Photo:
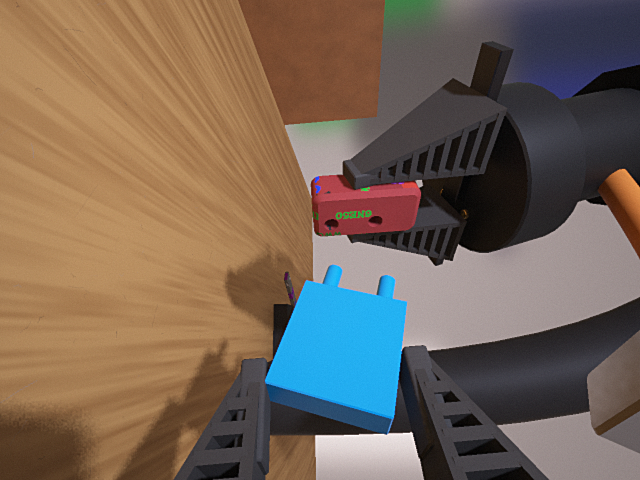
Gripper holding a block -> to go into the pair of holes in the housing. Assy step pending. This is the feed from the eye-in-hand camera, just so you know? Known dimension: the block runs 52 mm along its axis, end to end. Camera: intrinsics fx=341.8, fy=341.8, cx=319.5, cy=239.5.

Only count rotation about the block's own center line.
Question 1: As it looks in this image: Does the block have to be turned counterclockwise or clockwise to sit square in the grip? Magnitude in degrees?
0°
